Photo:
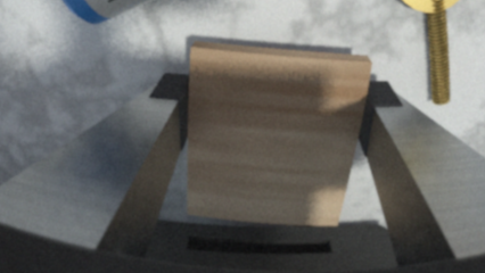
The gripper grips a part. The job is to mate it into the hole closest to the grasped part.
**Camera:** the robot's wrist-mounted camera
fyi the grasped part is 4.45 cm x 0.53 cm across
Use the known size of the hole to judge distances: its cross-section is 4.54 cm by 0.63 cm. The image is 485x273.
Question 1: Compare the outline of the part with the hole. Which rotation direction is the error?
Clockwise
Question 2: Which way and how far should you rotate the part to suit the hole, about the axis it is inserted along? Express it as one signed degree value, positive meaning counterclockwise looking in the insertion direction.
+2°
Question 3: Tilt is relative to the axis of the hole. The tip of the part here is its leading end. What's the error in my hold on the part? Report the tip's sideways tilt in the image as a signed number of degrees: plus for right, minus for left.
-2°
